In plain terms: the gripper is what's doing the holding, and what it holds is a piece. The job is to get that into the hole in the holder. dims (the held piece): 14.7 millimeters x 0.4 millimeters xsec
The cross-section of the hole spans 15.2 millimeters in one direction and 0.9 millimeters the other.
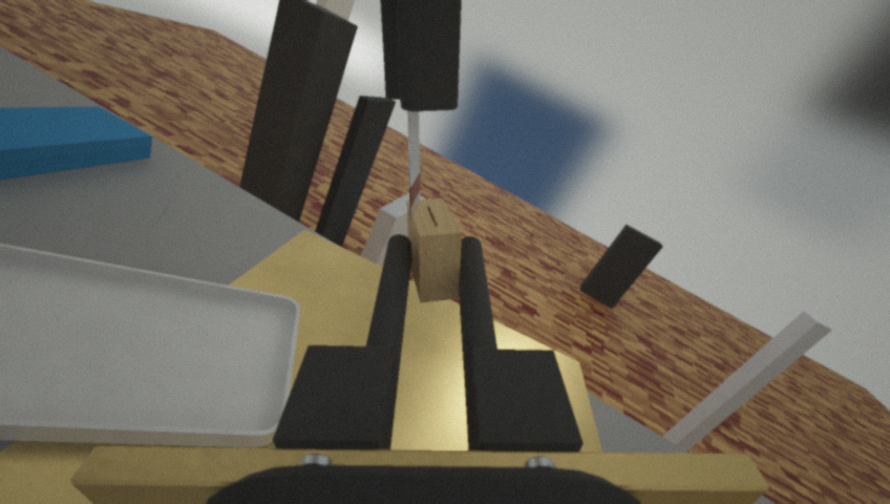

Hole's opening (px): [431, 215]
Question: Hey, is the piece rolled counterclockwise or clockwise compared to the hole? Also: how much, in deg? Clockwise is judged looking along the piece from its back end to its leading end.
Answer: Clockwise, 20 deg
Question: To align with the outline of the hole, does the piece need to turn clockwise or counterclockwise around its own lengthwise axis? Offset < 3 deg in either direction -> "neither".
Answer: Counterclockwise
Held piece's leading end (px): [415, 209]
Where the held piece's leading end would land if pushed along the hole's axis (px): [415, 216]
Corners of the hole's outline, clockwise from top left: [426, 206], [428, 205], [438, 225], [435, 225]
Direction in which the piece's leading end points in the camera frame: [-0.02, 0.87, 0.50]
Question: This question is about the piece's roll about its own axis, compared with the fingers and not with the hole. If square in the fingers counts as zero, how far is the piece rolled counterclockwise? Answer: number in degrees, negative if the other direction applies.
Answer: -26
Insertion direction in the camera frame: [-0.02, 0.87, 0.50]
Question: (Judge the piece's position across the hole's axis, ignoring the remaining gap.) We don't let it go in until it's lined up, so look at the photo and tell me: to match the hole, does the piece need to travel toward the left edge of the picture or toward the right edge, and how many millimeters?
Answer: Toward the right edge, 5 mm
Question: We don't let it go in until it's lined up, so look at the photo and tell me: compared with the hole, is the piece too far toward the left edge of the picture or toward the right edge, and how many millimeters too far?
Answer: Toward the left edge, 5 mm
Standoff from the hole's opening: 2 mm
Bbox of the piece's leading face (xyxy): [410, 201, 420, 219]
